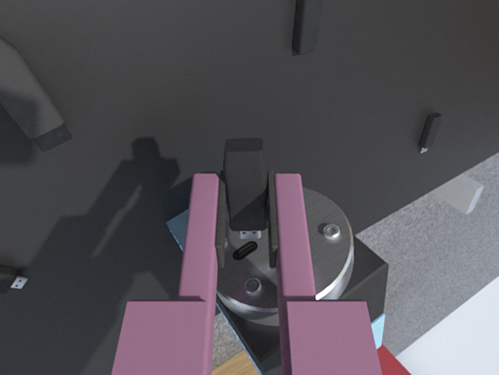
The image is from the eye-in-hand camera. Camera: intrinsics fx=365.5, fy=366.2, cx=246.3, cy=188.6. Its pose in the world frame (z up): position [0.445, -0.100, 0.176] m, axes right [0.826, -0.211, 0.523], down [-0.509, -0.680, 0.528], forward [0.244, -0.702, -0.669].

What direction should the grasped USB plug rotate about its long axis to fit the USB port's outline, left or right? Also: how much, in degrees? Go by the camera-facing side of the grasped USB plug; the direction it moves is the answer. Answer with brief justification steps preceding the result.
Across its tip, its midline runs from (238, 236) to (260, 236)
Matched to the USB port, that would run from (240, 241) to (258, 231)
So it's rolled about 33° left
Final answer: 33° right
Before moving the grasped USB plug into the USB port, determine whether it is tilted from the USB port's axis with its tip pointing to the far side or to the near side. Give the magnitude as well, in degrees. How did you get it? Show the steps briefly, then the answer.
Tip at (249, 236)
30 mm back along its center line: (245, 171)
If it were straight, that would be at (229, 179)
The difference has a component of 3.2 px to the far side
At about 2.16 px/mm, that's 3.2 / 2.16 = 1.5 mm
Its rear end leans asin(1.5 / 30) = 3° that way, so its tip points to the near side
Final answer: 3° to the near side
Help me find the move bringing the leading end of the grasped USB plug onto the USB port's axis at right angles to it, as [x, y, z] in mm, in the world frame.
[-2.6, 0.0, -3.1]
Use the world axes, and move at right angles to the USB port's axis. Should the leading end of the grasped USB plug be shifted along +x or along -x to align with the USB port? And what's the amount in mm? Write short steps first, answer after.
Move right ≈ -3.4 mm, along [0.96, 0.00, 0.28]
Move to the far side ≈ 2.2 mm, along [0.28, 0.00, -0.96]
x: -3.4 × 0.96 + 2.2 × 0.28 = -2.6 mm
Final answer: 2.6 mm -x
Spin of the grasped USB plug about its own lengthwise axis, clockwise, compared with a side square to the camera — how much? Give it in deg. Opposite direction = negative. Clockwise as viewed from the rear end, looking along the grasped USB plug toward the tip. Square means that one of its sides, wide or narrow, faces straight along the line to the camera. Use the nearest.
4
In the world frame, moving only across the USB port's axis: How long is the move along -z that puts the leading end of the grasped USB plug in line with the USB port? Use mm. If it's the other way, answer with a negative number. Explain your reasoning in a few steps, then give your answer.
Move right ≈ -3.4 mm, along [0.96, 0.00, 0.28]
Move to the far side ≈ 2.2 mm, along [0.28, 0.00, -0.96]
z: -3.4 × 0.28 + 2.2 × -0.96 = -3.1 mm
Final answer: 3.1
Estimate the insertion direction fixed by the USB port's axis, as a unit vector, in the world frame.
[0.00, -1.00, 0.00]
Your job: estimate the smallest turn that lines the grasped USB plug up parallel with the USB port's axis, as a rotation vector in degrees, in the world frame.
[0, 0, 11]
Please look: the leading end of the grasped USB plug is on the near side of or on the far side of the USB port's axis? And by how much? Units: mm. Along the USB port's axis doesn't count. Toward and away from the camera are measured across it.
2.2 mm to the near side
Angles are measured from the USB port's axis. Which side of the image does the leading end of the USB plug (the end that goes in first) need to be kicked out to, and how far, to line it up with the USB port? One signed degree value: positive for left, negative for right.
-11°
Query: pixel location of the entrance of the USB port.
(245, 250)
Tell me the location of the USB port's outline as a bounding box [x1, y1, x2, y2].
[235, 243, 255, 258]
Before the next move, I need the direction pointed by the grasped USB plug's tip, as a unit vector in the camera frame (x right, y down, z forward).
[0.05, 0.76, 0.65]
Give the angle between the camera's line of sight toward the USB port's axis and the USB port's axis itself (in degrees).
36
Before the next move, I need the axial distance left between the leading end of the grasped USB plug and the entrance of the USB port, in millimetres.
10.0
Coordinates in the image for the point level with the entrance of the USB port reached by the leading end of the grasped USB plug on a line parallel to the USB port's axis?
(254, 251)
